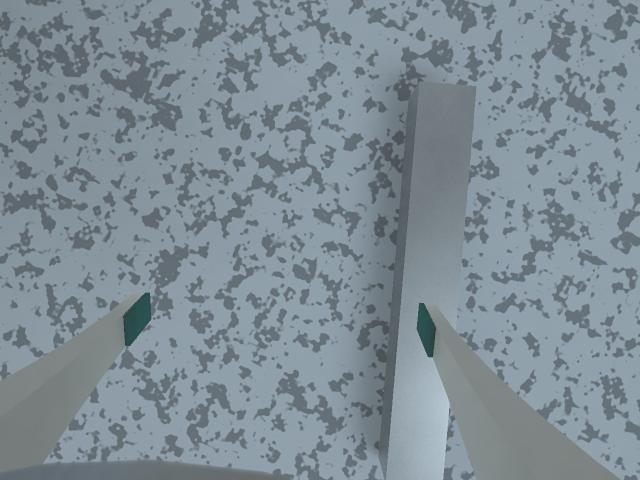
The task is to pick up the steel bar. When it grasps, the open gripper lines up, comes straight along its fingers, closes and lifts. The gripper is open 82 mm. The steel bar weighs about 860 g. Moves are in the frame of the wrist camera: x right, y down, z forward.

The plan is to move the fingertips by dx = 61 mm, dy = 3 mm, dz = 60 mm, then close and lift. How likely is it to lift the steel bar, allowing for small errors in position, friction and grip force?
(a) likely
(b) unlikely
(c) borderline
c
